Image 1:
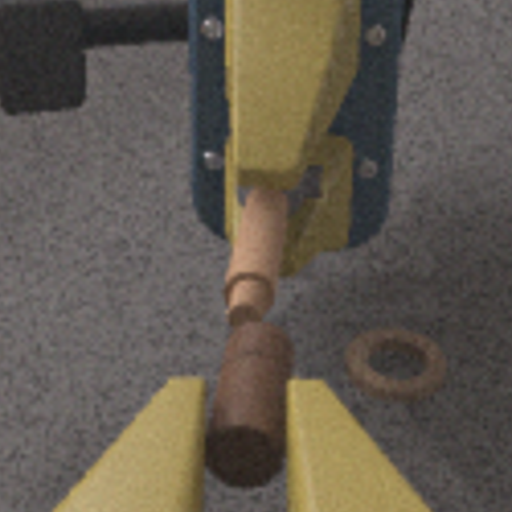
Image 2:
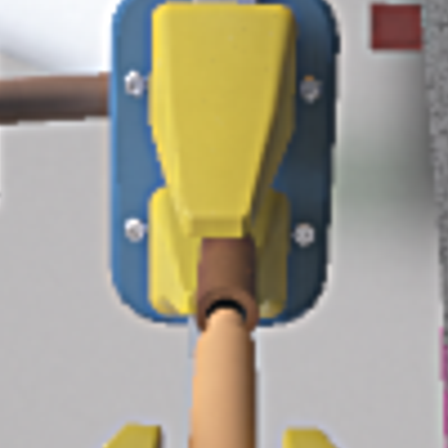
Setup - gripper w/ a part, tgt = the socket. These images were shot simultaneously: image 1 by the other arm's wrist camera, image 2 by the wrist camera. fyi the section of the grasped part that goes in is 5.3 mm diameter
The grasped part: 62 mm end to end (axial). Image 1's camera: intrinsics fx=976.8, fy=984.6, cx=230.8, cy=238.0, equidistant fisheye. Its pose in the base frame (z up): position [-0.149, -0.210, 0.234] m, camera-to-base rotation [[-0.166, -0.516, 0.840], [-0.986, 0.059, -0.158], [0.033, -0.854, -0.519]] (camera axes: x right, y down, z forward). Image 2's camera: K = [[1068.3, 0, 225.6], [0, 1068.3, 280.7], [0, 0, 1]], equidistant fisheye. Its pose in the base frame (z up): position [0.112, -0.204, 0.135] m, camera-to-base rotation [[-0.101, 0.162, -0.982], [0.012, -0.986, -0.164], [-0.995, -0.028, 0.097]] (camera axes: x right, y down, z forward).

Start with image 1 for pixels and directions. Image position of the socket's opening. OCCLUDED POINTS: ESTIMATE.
(260, 351)
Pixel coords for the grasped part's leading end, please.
(244, 318)
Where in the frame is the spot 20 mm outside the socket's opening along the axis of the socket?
(271, 282)
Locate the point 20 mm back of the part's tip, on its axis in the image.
(257, 256)
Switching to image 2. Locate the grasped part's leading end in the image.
(226, 325)
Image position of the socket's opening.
(226, 315)
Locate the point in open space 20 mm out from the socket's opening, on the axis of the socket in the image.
(224, 385)
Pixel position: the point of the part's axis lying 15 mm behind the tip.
(225, 380)
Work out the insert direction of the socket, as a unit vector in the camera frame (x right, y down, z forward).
[0.01, -0.43, 0.90]
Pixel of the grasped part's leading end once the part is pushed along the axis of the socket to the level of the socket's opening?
(227, 297)
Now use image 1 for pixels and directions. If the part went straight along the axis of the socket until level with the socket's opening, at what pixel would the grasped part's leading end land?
(238, 350)
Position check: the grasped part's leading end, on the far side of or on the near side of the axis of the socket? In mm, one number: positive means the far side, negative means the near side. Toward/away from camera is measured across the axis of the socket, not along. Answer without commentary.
0.5
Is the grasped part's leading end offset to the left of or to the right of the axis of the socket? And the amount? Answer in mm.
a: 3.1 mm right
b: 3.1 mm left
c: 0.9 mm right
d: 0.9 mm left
b
